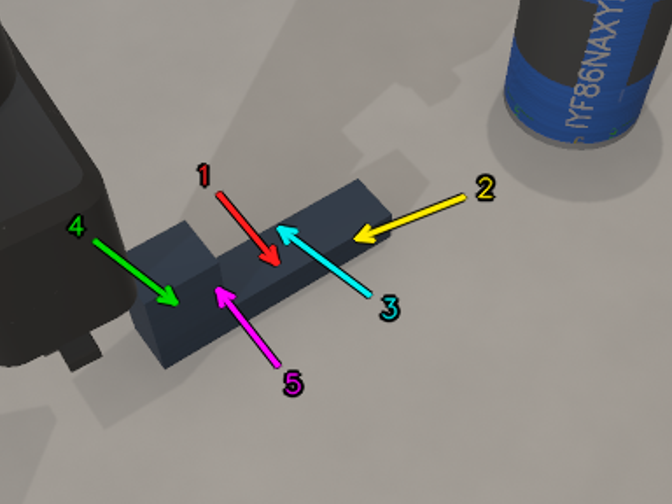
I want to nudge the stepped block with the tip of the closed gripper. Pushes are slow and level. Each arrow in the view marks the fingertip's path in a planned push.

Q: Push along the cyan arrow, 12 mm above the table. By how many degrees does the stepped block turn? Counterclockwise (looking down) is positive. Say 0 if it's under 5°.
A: 31
